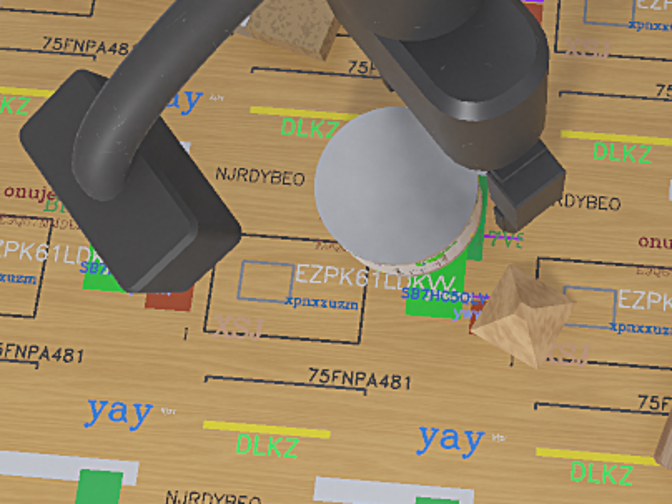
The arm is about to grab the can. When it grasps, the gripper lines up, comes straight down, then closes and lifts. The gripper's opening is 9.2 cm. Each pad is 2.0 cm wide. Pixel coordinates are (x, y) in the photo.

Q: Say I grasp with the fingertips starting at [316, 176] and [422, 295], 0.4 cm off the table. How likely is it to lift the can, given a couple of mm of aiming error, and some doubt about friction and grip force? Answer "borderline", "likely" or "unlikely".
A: borderline
